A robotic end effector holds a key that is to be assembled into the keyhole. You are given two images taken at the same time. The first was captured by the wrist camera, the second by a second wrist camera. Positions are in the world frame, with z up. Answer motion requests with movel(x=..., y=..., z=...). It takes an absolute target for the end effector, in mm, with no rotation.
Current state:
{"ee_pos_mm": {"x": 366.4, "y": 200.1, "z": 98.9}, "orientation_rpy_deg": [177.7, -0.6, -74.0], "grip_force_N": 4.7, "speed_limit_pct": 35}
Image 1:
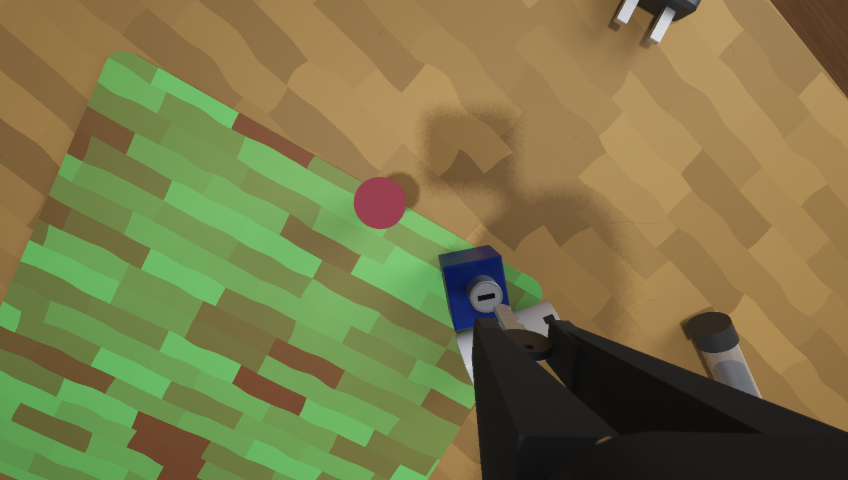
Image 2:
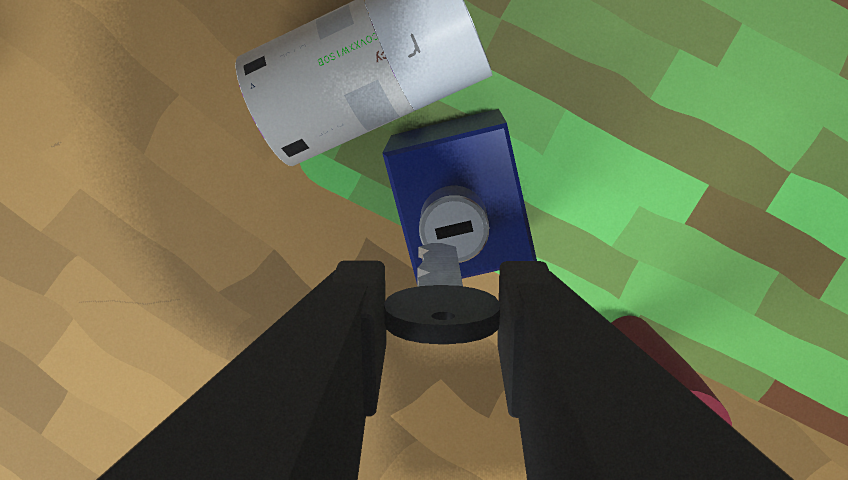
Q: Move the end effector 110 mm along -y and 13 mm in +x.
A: movel(x=379.4, y=90.1, z=98.9)
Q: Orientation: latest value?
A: [177.7, -0.6, -74.0]
